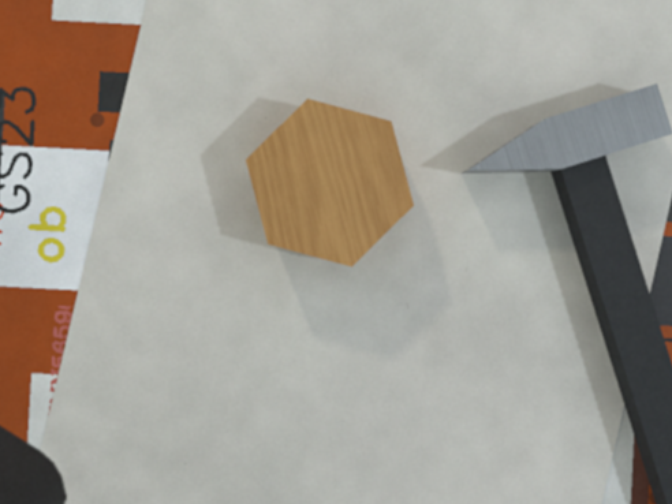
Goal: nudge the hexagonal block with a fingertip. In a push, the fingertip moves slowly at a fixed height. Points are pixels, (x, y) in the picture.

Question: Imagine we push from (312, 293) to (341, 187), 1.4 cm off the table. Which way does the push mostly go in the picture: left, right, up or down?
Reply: up

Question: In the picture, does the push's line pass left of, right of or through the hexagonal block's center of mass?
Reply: Right of it

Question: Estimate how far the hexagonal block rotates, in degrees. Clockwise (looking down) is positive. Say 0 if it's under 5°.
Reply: -6
